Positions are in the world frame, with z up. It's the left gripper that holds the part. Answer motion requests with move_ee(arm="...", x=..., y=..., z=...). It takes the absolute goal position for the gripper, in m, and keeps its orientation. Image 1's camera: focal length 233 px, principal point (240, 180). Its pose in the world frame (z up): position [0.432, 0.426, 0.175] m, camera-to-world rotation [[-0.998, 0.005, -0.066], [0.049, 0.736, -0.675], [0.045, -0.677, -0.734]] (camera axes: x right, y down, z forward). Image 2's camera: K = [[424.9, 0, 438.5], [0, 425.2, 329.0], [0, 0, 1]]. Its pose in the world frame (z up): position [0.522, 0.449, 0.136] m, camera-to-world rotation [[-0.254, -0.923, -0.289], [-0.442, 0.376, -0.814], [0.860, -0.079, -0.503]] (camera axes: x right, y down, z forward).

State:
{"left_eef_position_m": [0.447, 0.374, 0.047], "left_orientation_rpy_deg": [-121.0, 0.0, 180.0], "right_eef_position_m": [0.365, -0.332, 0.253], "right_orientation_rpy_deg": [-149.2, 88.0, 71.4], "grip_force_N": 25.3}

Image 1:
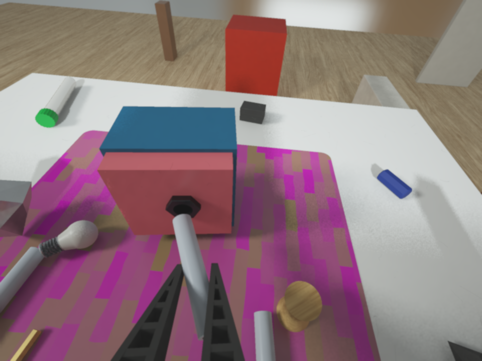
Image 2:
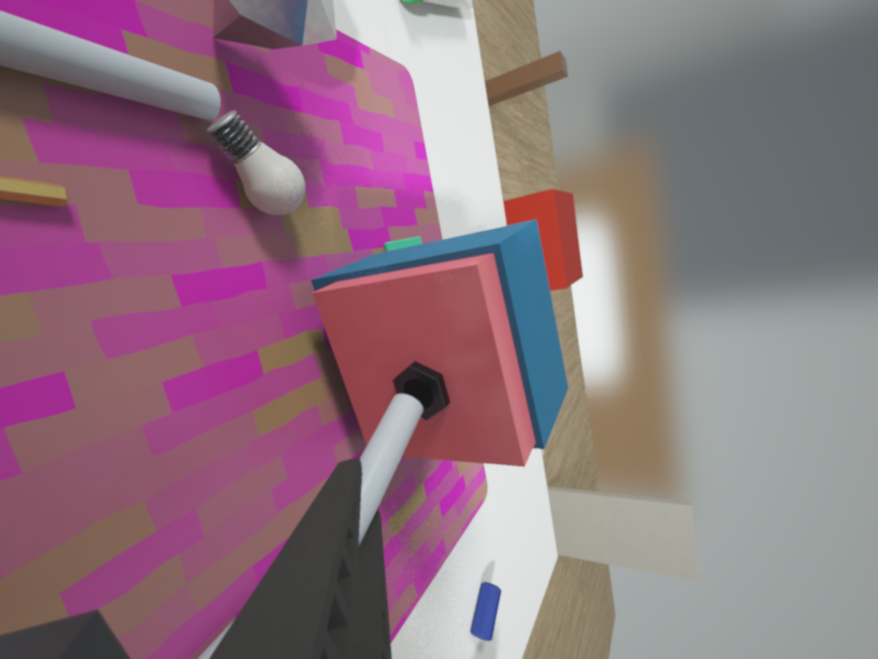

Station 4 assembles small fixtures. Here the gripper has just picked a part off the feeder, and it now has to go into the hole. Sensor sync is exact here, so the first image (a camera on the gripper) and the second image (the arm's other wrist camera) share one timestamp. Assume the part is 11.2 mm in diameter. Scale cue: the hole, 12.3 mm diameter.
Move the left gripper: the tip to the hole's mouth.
move_ee(arm="left", x=0.447, y=0.367, z=0.047)
